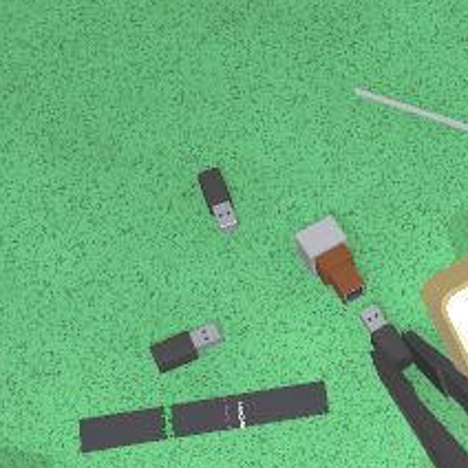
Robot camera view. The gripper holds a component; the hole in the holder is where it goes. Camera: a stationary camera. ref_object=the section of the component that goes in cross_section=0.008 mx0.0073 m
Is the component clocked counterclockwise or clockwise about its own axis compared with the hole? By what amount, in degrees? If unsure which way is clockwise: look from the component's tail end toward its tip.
Unclear from this view: somewhere between 17.0° clockwise and 39.0° counterclockwise. I'd look again from closer, or from another side.
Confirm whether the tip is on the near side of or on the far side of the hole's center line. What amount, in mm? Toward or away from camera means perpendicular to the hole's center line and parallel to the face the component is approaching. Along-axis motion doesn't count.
Can't tell exactly from this view: probably between 3.0 mm to the near side and 7.0 mm to the far side. A closer look or another angle would help.
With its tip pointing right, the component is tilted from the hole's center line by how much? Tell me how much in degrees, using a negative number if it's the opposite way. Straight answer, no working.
+0.1
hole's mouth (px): x=354, y=294
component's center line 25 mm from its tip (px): x=396, y=355
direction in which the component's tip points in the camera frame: [-0.53, -0.78, 0.35]
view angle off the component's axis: 65.8°
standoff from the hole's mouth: 10.1 mm
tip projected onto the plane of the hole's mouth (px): x=354, y=294
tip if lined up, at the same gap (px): x=366, y=311
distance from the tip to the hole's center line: 0.1 mm
